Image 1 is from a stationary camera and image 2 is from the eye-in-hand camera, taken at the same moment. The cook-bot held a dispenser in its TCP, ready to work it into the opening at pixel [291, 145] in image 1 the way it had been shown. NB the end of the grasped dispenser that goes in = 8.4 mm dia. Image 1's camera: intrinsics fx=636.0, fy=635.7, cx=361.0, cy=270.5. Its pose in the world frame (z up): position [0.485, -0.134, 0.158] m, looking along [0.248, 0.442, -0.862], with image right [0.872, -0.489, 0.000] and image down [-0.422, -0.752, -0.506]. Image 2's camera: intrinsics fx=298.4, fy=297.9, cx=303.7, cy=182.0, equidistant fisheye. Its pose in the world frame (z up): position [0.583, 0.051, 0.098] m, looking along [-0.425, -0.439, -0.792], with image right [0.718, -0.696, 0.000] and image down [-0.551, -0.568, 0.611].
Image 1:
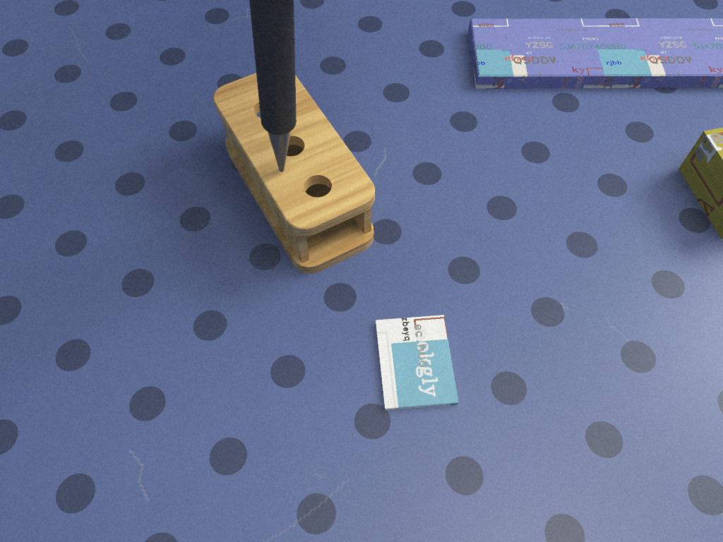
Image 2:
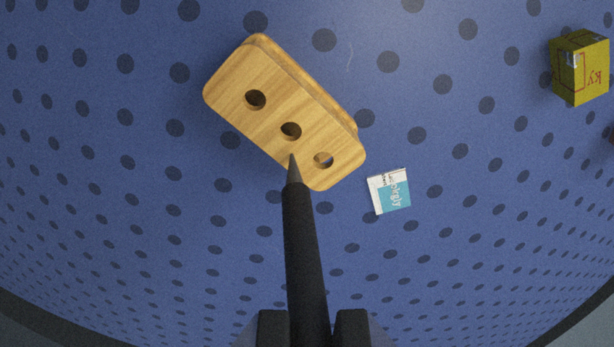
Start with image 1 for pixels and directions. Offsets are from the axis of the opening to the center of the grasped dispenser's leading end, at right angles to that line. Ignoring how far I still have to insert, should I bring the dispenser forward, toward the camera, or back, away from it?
I should bring it back.
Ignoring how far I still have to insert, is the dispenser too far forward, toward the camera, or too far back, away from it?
It's too far forward.
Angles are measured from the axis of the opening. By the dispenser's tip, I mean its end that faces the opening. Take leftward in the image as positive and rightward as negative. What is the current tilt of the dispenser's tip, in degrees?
4°
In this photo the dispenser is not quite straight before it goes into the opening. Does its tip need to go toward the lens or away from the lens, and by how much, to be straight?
Toward the lens, 4°
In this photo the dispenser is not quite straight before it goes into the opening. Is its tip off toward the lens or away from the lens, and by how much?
Away from the lens, 4°
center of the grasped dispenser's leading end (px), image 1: [281, 170]
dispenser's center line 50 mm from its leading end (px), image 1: [275, 62]
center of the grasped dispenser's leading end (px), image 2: [291, 154]
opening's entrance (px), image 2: [290, 131]
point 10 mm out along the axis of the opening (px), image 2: [289, 143]
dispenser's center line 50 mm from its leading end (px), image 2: [300, 243]
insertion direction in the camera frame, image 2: [0.00, -0.61, 0.79]
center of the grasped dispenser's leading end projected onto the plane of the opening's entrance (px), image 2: [291, 154]
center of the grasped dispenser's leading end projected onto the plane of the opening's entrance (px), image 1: [281, 170]
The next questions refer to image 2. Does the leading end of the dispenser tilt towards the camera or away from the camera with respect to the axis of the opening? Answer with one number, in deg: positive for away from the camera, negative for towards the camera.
-2
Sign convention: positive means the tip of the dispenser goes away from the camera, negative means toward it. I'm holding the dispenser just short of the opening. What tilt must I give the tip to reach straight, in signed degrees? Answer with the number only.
2
